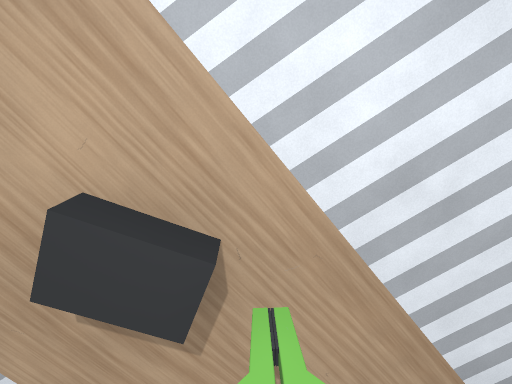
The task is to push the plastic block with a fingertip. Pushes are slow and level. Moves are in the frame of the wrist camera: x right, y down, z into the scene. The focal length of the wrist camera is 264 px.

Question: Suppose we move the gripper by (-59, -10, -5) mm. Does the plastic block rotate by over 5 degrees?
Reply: Yes.

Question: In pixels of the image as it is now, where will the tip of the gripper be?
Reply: (145, 299)

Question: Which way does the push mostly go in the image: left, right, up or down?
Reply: left
